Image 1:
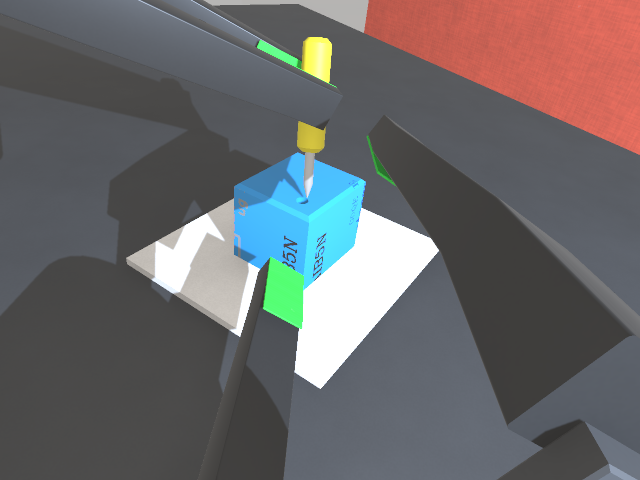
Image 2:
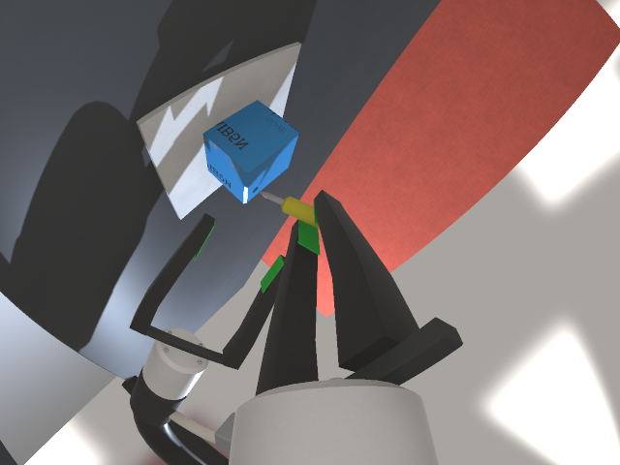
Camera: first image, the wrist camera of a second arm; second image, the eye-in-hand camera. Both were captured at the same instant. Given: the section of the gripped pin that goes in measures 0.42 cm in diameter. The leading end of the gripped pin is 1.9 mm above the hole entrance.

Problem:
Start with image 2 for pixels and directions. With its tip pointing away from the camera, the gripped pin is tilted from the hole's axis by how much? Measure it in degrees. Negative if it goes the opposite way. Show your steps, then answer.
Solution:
If it were straight, the gripped pin would be seen about 73° from end-on
It's seen about 69° from end-on
Its rear end leans 73 - 69 = 4° towards the camera, so its tip points away from the camera
So: 4
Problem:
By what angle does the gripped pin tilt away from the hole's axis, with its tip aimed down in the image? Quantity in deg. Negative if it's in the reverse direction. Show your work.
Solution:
Tip at [258, 191]
30 mm back along its center line: [296, 208]
If it were straight, that would be at [289, 219]
The difference has a component of 12.4 px up in the image
At about 1.47 px/mm, that's 12.4 / 1.47 = 8.4 mm
Its rear end leans asin(8.4 / 30) = 16° that way, so its tip points down in the image
So: 16
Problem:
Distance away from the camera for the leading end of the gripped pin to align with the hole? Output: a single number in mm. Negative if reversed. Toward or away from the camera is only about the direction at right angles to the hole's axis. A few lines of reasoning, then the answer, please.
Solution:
Image 2: tip at [258, 191], hole at [255, 189]
Image 1: tip at [307, 197], hole at [302, 200]
Let g be the gap along the axis, d the offset away from image 2's camera, and s the offset downward in image 2
s ≈ -0.4 mm
In image 2 it looks 2.4 mm out along the axis: 0.95 g + 0.31 d = 2.4
In image 1 it looks 2.1 mm across the axis (right is positive): 0.99 d - 0.16 s = 2.1
Solving: g = 1.9 mm, d = 2.1 mm
So: -2.1
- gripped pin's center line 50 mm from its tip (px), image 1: [315, 80]
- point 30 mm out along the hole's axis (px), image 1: [308, 138]
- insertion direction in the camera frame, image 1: [-0.10, 0.81, 0.58]
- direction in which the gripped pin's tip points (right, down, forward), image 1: [-0.08, 0.94, 0.32]
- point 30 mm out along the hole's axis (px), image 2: [287, 217]
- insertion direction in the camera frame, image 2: [-0.75, -0.66, 0.07]
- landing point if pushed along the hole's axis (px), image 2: [256, 189]
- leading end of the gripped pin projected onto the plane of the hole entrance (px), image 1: [306, 200]
